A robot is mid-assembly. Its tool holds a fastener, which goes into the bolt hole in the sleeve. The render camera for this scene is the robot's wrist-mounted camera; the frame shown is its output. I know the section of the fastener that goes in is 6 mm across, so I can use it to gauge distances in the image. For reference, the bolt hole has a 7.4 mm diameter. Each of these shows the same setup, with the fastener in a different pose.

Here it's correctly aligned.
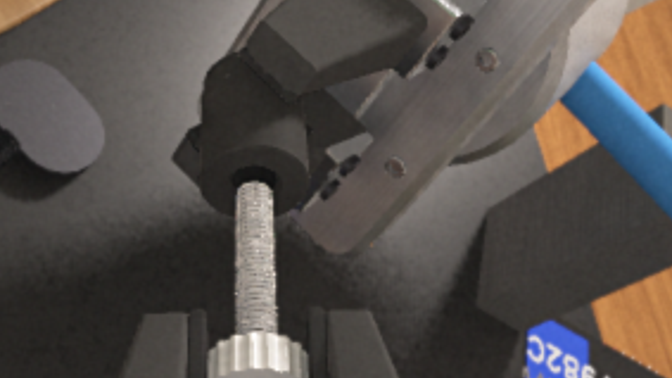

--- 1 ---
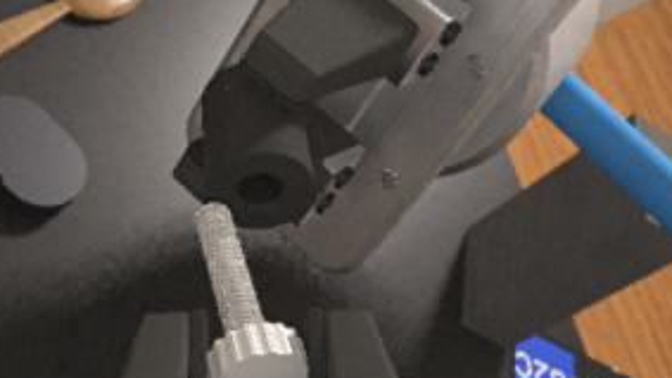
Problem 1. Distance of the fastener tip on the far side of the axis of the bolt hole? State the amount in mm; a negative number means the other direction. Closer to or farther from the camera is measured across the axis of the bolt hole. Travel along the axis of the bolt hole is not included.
2.3
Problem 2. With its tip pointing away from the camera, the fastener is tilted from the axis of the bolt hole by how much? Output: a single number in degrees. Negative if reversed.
6
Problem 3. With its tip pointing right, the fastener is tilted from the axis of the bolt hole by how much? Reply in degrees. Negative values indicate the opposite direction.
-9
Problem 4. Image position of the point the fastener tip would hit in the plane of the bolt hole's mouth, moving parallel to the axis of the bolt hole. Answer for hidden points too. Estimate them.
(212, 207)

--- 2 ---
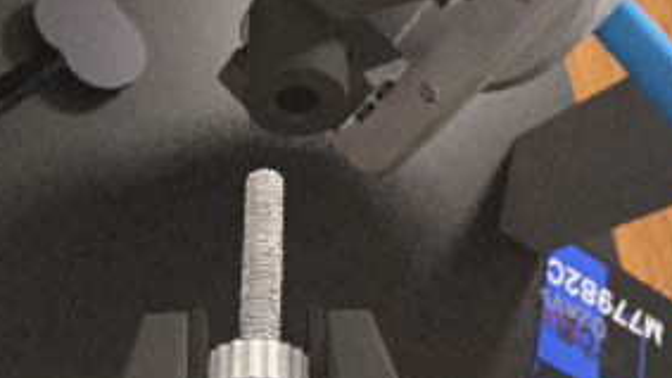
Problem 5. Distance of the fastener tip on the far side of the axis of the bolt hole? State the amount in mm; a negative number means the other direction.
-1.1
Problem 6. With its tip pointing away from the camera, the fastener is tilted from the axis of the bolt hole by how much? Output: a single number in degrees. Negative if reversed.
-2
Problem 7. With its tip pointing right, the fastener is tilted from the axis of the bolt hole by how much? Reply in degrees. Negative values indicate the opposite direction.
0
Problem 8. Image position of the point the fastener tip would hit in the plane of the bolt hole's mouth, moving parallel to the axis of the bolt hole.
(267, 100)

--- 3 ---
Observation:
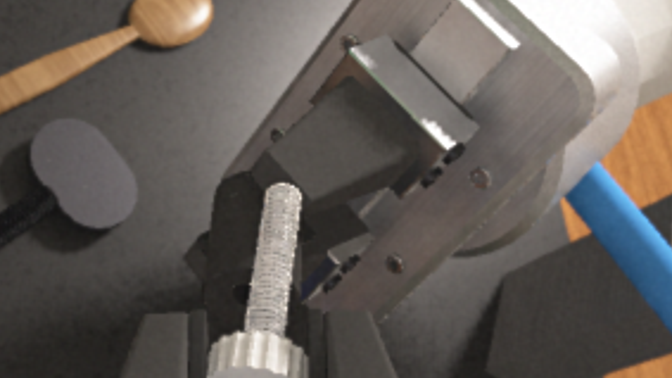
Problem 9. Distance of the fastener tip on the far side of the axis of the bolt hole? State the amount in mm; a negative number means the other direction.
-30.0
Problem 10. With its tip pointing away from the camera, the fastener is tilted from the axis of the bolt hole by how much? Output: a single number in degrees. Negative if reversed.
0
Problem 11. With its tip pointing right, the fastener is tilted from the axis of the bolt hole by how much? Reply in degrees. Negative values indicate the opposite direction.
4
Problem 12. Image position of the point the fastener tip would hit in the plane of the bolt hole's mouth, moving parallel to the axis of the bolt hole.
(283, 193)

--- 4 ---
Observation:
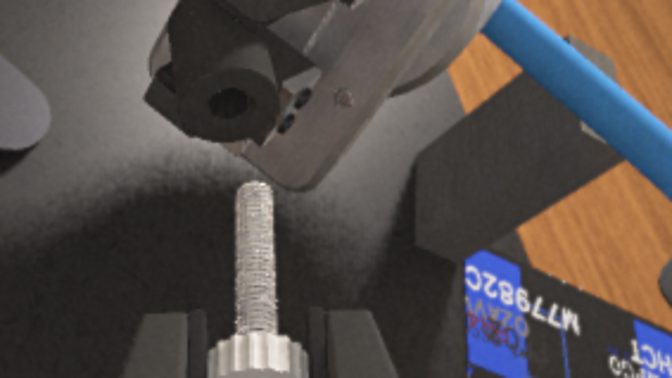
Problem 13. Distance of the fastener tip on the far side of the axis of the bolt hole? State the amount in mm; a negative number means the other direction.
1.3
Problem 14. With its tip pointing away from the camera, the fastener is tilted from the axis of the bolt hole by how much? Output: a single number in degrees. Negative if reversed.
1
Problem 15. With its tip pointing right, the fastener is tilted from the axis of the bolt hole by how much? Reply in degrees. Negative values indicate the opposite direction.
8
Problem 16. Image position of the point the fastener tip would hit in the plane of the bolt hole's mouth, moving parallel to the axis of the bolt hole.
(238, 111)

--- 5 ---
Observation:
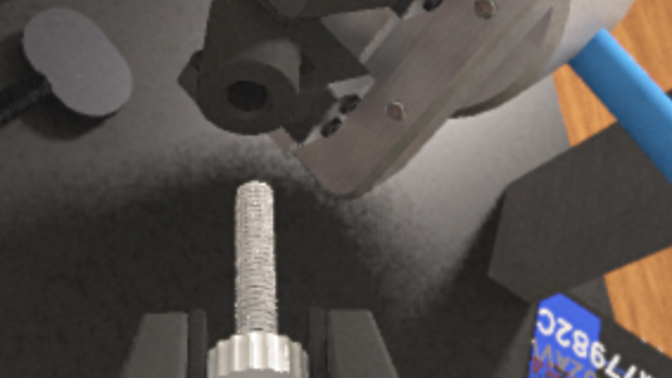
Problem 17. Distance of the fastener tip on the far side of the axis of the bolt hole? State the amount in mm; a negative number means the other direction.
2.5
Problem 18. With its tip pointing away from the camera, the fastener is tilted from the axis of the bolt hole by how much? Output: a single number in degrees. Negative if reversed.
1
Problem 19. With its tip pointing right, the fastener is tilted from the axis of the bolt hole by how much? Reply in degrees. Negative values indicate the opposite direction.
-4
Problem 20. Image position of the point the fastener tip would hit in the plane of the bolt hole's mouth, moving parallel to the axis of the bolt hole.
(261, 112)

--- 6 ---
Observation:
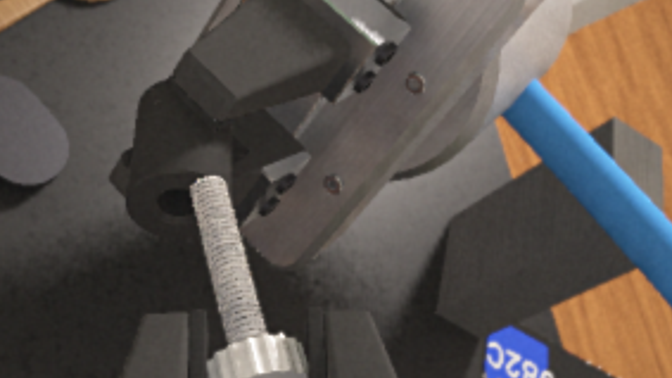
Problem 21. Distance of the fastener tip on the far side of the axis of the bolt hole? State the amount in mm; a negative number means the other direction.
-12.2
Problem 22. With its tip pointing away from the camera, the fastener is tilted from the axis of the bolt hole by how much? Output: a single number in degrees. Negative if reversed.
-4
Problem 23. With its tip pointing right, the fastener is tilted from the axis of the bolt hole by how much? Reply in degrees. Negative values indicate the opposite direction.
-13
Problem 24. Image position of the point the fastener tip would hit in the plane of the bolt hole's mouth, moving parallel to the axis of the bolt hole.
(208, 160)

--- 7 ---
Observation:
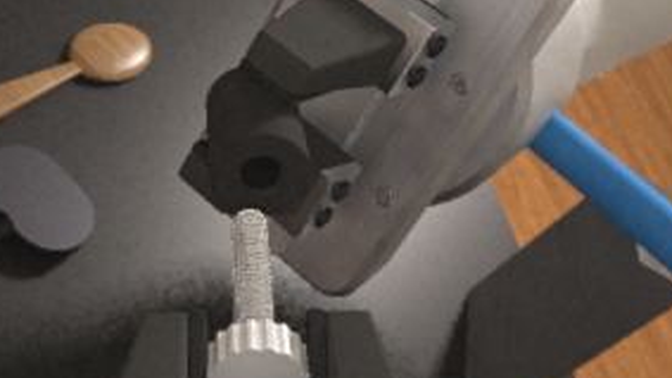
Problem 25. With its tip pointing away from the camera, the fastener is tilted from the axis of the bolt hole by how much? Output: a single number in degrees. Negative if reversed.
4
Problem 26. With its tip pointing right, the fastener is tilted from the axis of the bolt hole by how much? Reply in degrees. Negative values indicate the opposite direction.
2
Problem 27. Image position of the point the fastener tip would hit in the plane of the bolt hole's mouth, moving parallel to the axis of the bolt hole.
(244, 178)
